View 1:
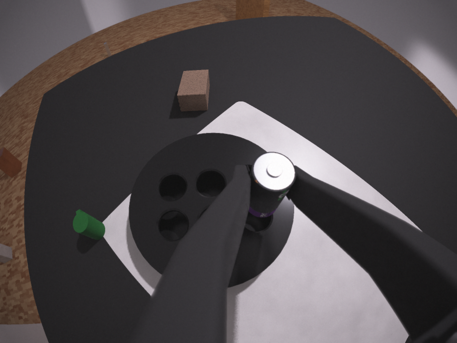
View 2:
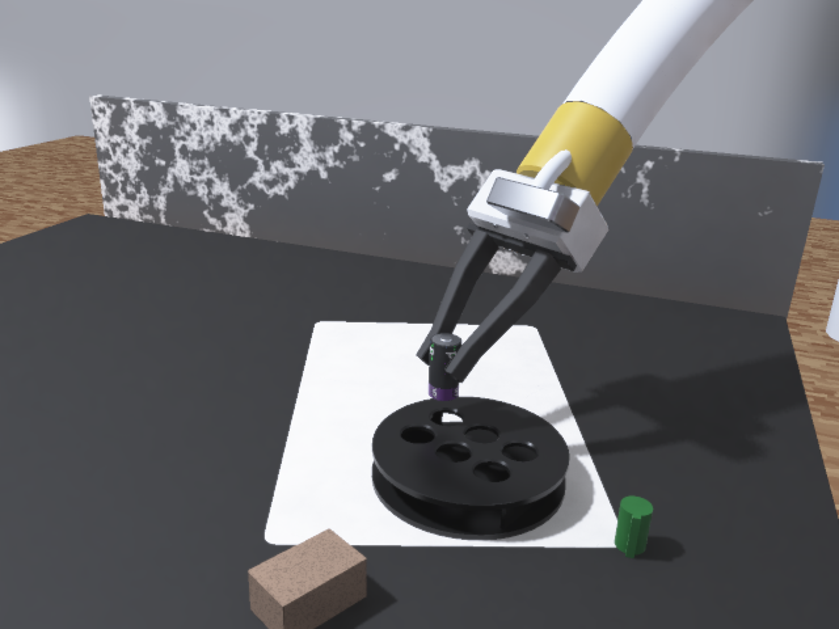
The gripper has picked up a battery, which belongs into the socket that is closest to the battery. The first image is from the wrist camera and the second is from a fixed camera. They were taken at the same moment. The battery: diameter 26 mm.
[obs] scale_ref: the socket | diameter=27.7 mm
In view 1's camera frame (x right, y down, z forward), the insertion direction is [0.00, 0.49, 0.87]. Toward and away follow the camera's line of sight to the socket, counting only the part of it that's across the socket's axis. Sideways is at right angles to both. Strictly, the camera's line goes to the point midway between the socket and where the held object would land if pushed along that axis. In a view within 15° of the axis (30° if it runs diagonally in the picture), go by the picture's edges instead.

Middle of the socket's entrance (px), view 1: (256, 215)
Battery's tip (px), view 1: (261, 201)
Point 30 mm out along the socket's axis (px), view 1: (261, 204)
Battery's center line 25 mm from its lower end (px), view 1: (267, 188)
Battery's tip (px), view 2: (443, 393)
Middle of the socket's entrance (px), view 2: (446, 416)
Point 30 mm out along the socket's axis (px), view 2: (448, 385)
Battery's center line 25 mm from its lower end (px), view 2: (444, 366)
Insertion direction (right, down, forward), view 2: [-0.04, 0.92, 0.39]
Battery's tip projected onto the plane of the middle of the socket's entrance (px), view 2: (441, 417)
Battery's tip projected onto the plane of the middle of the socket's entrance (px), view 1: (257, 210)

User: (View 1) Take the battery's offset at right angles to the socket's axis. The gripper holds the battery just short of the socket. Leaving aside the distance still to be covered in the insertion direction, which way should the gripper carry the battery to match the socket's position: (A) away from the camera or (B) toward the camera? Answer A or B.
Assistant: B

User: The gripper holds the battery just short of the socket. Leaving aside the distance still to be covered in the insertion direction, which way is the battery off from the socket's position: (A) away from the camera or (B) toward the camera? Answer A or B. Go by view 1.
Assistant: A

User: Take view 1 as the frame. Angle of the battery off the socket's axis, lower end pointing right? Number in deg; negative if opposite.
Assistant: 0
